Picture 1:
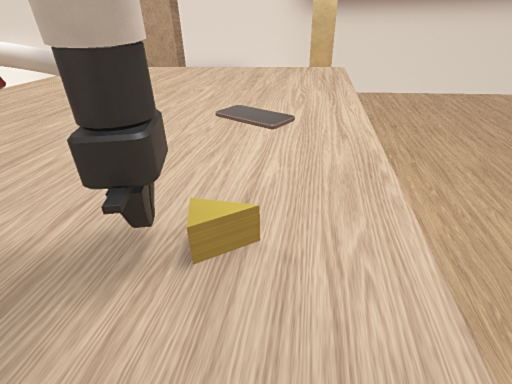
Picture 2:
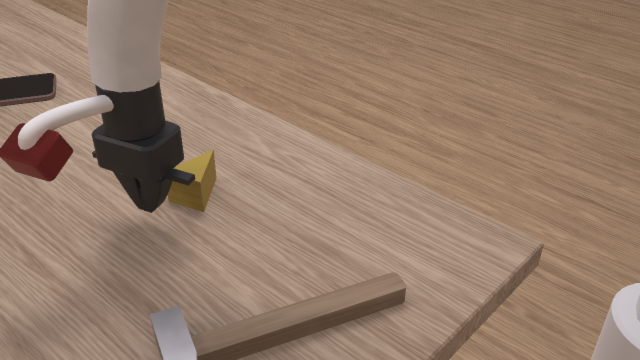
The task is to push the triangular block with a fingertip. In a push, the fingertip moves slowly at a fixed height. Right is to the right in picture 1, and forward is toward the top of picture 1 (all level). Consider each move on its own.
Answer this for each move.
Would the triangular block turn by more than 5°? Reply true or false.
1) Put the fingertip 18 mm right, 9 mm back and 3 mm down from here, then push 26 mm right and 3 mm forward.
false
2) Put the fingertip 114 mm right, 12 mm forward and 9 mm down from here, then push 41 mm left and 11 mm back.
true
